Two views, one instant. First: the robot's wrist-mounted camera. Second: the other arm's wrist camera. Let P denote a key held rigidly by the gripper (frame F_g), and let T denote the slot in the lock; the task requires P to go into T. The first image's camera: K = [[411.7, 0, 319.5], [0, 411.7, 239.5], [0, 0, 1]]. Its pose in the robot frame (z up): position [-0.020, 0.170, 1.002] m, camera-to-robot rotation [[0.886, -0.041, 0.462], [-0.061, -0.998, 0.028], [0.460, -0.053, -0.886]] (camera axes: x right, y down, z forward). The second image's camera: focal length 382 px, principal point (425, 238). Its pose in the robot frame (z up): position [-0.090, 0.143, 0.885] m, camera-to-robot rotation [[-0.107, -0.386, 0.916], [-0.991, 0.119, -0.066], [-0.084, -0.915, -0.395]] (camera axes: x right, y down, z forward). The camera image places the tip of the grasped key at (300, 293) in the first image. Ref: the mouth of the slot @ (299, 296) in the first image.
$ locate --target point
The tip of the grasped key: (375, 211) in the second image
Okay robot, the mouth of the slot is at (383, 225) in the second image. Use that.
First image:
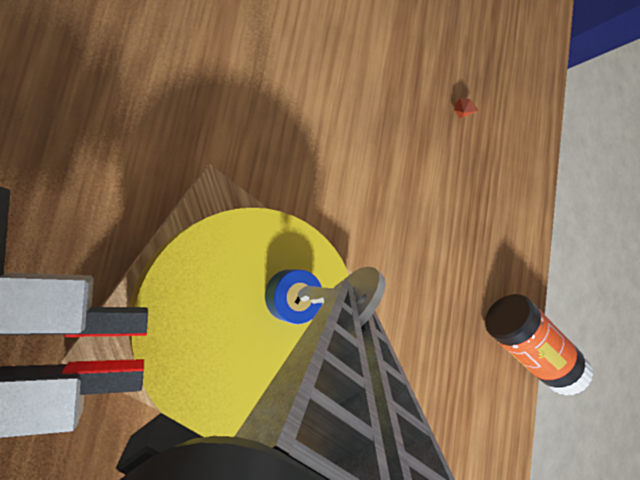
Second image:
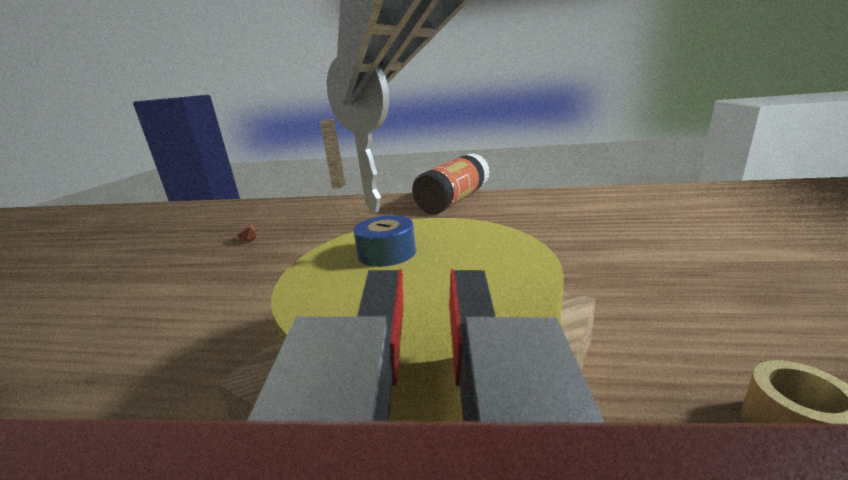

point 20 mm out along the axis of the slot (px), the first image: (320, 300)
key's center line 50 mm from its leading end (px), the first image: (362, 301)
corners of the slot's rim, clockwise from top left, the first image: (301, 288), (305, 291), (297, 305), (293, 302)
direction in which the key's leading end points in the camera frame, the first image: [-0.45, 0.06, 0.89]
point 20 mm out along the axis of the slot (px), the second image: (376, 177)
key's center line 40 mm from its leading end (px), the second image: (358, 105)
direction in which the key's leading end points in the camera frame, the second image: [0.09, 0.91, 0.40]
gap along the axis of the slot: 0.7 cm
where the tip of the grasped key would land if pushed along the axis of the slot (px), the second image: (377, 228)
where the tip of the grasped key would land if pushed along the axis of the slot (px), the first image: (293, 292)
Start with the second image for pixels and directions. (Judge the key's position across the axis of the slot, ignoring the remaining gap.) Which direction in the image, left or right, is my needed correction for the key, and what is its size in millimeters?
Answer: Right, 3 mm
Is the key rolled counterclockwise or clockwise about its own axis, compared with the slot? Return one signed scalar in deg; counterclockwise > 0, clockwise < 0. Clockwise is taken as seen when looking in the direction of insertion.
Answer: -3
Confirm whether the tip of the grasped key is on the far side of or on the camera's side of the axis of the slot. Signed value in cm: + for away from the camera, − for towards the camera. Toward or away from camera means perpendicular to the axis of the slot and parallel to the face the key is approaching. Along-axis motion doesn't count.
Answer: -0.3
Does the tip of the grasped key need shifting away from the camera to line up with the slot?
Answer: yes
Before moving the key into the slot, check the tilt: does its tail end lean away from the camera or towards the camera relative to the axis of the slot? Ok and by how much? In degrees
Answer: 0°
